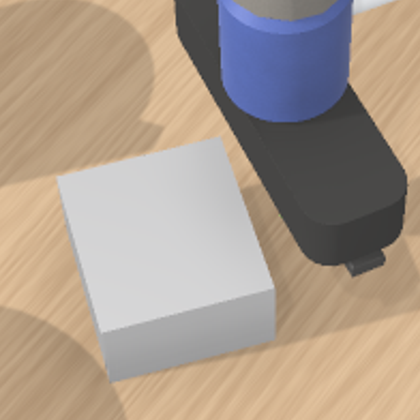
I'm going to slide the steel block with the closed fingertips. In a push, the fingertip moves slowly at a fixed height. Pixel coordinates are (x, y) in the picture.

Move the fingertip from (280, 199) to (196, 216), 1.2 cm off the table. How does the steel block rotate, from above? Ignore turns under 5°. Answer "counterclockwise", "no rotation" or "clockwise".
counterclockwise
